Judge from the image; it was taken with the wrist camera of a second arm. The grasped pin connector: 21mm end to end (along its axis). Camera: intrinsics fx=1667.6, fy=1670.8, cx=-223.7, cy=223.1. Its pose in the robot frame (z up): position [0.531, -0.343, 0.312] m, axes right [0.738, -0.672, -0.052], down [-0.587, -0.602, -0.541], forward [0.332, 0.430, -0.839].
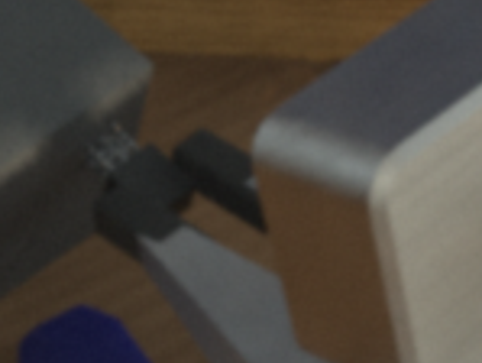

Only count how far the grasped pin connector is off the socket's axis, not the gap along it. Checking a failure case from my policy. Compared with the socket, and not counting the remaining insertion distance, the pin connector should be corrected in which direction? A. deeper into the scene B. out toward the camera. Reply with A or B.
A
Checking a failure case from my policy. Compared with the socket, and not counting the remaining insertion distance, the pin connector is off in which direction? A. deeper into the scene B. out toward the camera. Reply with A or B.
B
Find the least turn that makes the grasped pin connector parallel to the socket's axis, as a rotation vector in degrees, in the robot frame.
[0, 0, 0]
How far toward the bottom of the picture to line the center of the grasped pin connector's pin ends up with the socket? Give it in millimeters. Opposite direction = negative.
2.1
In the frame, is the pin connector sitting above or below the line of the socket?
Above
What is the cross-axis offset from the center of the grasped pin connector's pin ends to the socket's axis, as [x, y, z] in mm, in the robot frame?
[-0.1, 0.0, -4.1]
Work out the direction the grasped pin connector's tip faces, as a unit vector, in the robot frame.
[0.10, 0.99, 0.00]
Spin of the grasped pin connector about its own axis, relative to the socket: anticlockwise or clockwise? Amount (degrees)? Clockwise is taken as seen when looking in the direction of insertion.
Hard to tell from this view: somewhere between 8° clockwise and 27° anticlockwise. I'd look again from closer, or from another side.
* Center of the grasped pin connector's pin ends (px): (99, 142)
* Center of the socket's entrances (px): (95, 153)
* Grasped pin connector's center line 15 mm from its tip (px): (151, 191)
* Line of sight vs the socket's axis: 68°
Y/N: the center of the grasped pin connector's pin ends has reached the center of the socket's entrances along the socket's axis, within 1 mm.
Yes
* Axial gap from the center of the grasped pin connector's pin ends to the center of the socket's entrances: 0.1 mm
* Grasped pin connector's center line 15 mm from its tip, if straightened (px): (151, 191)
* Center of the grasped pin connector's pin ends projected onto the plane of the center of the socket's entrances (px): (98, 141)
